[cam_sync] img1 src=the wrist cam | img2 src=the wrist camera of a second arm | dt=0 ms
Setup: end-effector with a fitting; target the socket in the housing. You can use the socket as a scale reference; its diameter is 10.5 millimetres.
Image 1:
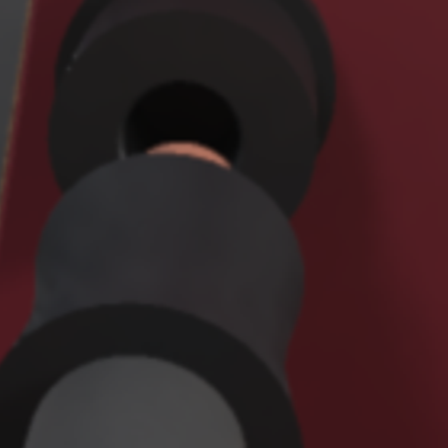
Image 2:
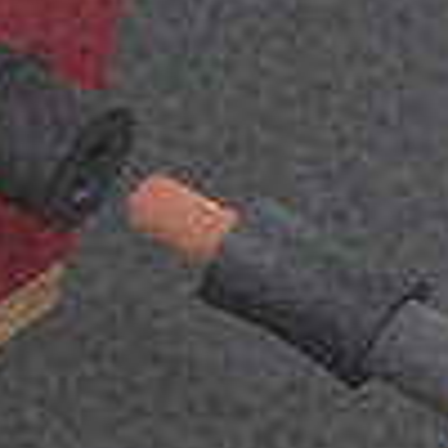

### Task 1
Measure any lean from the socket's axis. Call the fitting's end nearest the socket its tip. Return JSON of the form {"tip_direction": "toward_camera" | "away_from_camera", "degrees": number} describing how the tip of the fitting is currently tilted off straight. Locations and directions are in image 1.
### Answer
{"tip_direction": "toward_camera", "degrees": 3}
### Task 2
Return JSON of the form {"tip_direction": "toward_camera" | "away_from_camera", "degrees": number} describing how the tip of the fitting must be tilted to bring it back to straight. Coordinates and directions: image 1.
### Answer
{"tip_direction": "away_from_camera", "degrees": 3}
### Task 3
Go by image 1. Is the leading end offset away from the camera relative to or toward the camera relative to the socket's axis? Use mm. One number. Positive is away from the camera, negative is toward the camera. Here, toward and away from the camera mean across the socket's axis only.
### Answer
+1
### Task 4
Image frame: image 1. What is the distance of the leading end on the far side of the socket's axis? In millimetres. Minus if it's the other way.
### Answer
+1
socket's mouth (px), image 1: (180, 141)
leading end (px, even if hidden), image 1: (183, 191)
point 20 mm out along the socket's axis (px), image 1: (164, 210)
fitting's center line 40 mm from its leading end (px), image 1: (143, 416)
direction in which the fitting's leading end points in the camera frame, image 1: [0.17, -0.30, 0.94]
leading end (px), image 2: (140, 197)
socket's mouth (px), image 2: (90, 169)
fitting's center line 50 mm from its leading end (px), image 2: (422, 353)
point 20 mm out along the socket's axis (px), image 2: (192, 220)
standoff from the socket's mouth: 9 mm
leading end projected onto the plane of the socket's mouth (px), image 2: (93, 173)
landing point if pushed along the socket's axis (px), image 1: (190, 159)
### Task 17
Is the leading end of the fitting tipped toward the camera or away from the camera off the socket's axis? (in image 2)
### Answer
toward
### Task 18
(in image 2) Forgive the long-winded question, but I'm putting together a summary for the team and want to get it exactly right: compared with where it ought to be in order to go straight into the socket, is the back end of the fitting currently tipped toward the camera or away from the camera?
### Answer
Away
